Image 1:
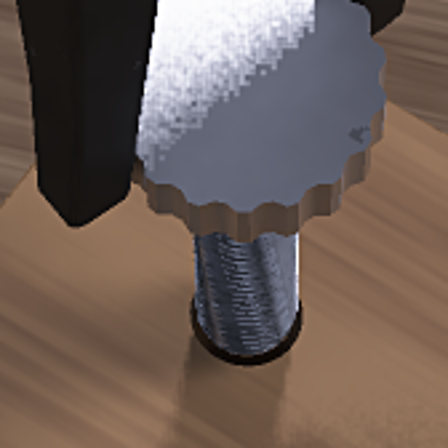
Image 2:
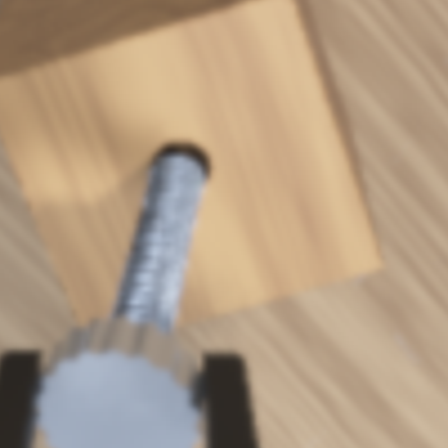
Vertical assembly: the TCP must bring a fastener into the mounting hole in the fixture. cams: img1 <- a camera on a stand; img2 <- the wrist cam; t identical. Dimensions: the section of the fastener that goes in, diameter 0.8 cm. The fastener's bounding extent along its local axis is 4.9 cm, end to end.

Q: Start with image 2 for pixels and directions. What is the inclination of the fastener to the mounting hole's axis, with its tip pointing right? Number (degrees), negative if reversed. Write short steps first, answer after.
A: Tip at (177, 177)
30 mm back along its center line: (144, 311)
If it were straight, that would be at (178, 298)
The difference has a component of 34.6 px left
At about 8.0 px/mm, that's 34.6 / 8.0 = 4.3 mm
Its back end leans asin(4.3 / 30) = 8° that way, so its tip points right
=> 8
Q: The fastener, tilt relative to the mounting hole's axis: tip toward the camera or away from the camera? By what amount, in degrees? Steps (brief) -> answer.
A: Tip at (177, 177)
30 mm back along its center line: (144, 311)
If it were straight, that would be at (178, 298)
The difference has a component of 14.7 px away from the camera
At about 6.9 px/mm, that's 14.7 / 6.9 = 2.1 mm
Its back end leans asin(2.1 / 30) = 4° that way, so its tip points toward the camera
=> toward, 4°
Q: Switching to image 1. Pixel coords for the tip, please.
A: (246, 309)
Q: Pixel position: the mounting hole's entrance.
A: (246, 314)
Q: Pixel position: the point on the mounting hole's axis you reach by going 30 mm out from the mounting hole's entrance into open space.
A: (273, 128)
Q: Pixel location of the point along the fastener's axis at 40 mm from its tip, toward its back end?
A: (245, 126)
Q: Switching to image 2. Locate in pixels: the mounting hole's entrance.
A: (180, 167)
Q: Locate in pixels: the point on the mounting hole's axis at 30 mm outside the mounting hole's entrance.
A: (182, 285)
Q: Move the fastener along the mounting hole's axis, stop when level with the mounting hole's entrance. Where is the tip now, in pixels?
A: (177, 170)
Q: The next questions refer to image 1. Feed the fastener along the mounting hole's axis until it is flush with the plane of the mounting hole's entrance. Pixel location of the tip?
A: (245, 321)
